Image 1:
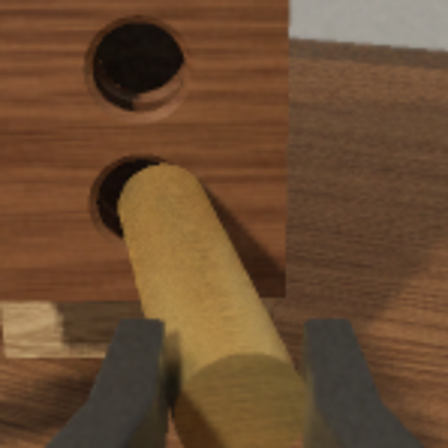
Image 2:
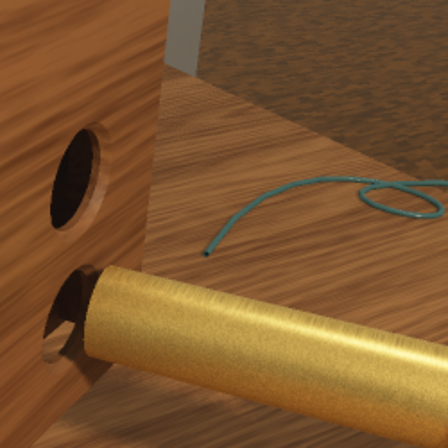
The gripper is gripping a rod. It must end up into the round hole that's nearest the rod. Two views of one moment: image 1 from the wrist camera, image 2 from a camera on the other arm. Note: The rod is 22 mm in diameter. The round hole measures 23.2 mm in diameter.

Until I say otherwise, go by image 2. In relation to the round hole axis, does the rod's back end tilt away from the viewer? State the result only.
Yes
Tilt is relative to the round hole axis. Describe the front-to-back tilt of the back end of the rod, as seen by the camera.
Leaning away from the camera
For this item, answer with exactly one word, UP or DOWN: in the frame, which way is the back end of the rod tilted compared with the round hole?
UP
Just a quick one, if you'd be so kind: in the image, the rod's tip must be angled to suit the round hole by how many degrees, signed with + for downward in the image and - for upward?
-5°
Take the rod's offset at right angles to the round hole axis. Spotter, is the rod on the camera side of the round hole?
No
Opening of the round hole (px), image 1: [141, 205]
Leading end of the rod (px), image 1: [162, 206]
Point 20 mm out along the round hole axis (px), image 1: [139, 234]
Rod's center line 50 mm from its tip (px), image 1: [193, 287]
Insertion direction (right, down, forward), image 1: [-0.06, -0.24, 0.97]
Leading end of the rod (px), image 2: [101, 311]
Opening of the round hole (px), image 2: [72, 319]
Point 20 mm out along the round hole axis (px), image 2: [149, 347]
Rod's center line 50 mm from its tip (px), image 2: [315, 366]
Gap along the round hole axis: 4.7 mm
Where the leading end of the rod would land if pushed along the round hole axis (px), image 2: [83, 304]
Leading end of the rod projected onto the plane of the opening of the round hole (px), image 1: [162, 200]
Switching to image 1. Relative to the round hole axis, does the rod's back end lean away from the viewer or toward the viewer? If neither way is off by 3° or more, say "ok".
ok
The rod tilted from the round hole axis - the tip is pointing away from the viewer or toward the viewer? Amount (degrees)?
Away, 1°
